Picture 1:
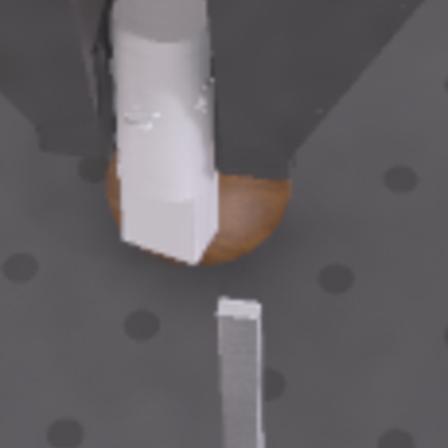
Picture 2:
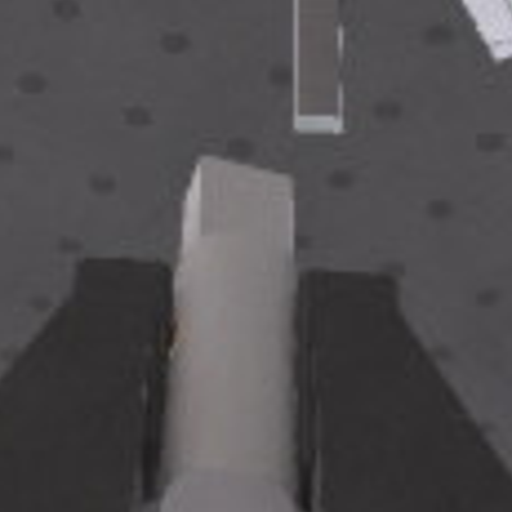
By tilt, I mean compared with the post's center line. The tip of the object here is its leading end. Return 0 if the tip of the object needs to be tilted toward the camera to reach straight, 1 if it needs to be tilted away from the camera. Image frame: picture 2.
0
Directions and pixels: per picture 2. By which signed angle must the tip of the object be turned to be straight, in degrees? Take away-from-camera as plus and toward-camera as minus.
-7°
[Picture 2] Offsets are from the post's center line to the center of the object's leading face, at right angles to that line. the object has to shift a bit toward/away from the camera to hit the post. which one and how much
away, 2 mm
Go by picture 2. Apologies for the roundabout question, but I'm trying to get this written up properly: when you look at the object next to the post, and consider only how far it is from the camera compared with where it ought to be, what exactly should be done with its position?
Move it farther from the camera
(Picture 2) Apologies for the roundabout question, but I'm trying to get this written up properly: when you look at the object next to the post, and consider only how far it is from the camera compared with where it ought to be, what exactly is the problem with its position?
It's too close to the camera
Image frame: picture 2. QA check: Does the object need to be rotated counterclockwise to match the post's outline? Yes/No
Yes
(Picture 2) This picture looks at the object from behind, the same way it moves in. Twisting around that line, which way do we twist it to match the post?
Counterclockwise.
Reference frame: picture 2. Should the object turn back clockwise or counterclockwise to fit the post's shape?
counterclockwise
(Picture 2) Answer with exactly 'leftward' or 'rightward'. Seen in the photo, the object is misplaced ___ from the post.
leftward
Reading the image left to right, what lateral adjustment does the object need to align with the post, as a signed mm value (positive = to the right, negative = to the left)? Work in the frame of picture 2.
+8 mm
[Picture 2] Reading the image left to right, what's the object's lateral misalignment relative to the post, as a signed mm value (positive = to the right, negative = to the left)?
-8 mm
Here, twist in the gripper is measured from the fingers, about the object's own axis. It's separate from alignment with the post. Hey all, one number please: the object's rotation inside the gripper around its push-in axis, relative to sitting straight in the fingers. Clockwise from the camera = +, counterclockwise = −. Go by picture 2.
15°
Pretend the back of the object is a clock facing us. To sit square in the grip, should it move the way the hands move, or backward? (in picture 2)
It should move backward, 15°.
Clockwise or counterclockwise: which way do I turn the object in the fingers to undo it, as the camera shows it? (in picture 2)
counterclockwise
